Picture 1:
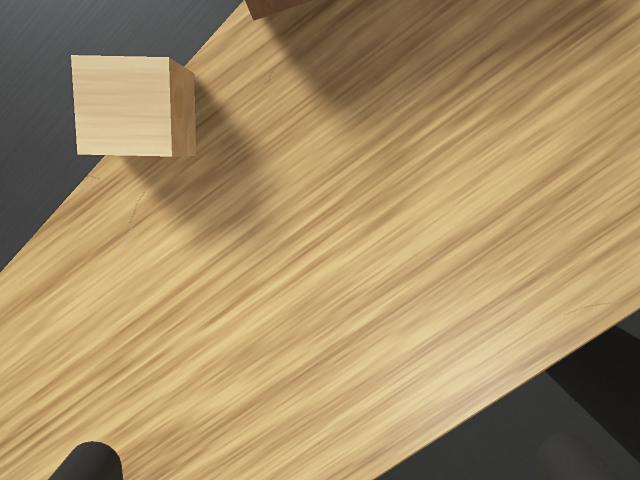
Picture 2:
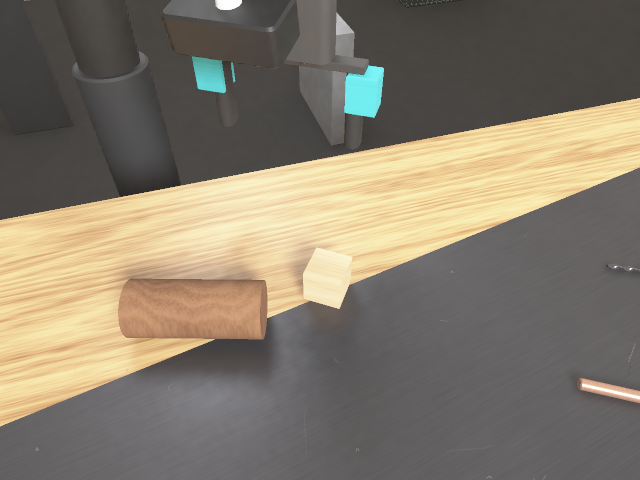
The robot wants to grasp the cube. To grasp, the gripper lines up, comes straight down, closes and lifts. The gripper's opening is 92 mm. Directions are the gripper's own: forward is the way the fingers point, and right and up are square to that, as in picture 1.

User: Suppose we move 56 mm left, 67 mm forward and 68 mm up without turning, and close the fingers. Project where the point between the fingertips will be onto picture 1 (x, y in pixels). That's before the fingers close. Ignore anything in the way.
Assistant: [156, 165]

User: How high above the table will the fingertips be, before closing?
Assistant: 8 mm

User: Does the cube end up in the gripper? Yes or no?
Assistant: Yes
